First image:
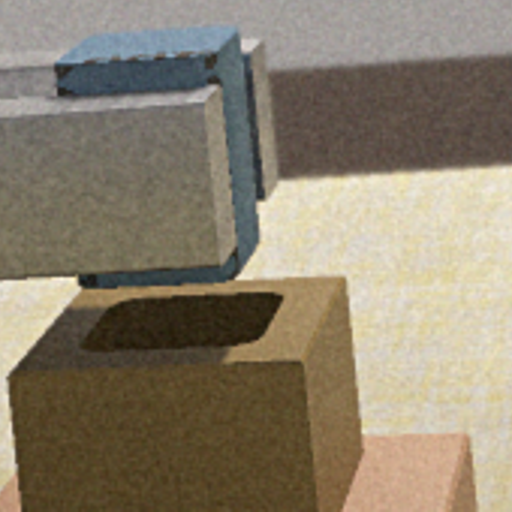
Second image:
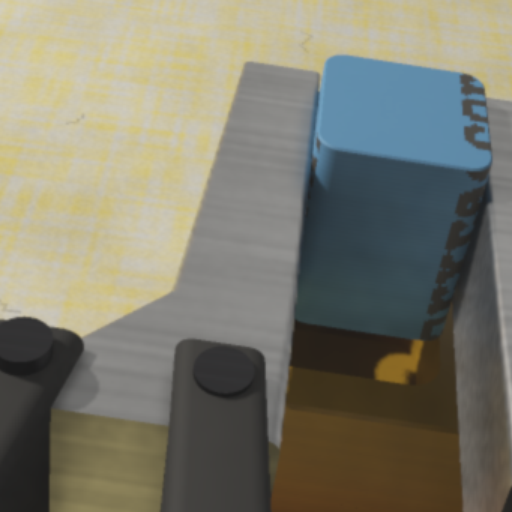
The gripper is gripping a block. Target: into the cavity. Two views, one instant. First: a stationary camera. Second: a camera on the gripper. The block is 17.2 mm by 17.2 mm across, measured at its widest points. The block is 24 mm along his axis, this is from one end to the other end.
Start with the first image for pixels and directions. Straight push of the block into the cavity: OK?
Yes. It's lined up and straight, so slide it straight in.
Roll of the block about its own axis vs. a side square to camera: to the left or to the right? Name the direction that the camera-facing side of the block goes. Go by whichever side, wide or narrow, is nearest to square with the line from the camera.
Left
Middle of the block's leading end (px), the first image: (171,263)
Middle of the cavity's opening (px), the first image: (184,321)
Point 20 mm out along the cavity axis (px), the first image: (164,135)
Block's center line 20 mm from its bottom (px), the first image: (152,78)
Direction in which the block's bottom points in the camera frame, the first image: [0.10, 0.99, 0.07]
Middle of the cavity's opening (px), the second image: (356,312)
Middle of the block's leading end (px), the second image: (366,277)
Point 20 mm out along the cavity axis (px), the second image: (386,179)
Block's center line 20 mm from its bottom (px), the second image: (398,136)
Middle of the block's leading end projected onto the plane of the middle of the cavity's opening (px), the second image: (357,317)
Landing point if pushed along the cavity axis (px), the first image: (177,321)
